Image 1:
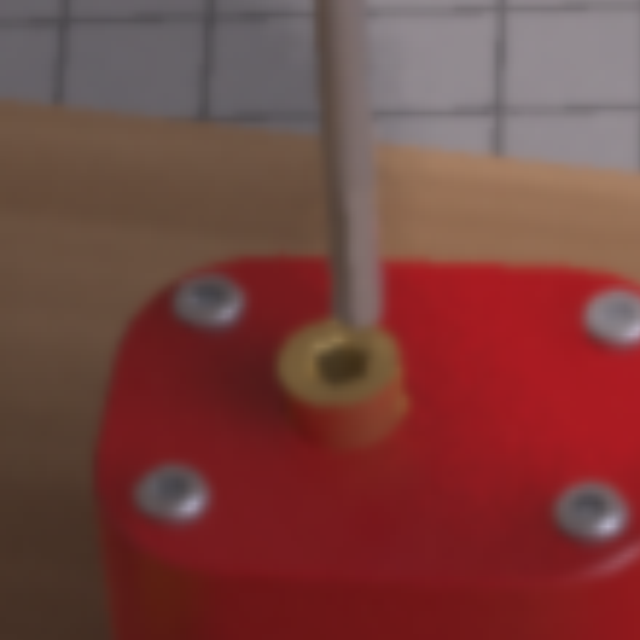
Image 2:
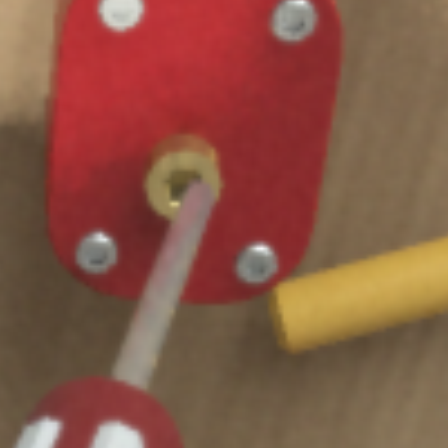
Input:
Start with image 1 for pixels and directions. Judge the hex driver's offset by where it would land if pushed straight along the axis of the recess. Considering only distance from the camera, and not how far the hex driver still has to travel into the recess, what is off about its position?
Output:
It is too close to the camera
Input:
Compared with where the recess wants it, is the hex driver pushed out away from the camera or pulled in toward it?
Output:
Pulled in
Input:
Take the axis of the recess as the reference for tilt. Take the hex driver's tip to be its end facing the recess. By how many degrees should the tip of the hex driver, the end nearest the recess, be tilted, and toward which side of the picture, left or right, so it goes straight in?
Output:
2° to the right
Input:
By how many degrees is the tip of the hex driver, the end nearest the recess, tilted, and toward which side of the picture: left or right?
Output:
2° to the left
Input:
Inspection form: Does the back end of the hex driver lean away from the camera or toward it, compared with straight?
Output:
The back end leans 12° away from the camera.
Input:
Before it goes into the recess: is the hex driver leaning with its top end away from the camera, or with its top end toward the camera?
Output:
away
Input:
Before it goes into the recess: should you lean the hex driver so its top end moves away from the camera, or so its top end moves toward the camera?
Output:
toward
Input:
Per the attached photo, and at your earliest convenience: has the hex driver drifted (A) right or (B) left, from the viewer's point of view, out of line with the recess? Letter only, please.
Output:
A
